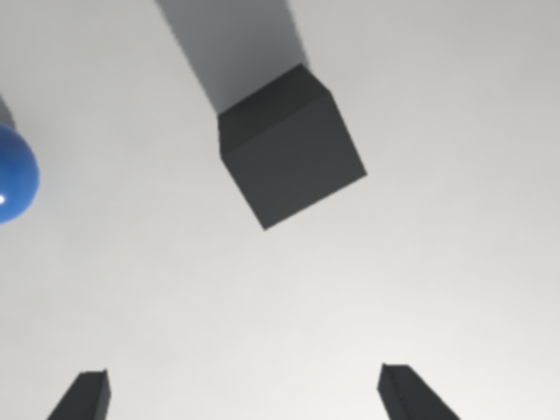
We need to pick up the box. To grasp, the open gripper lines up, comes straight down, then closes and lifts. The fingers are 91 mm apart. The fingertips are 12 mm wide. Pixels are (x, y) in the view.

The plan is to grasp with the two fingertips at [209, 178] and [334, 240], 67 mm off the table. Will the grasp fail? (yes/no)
yes
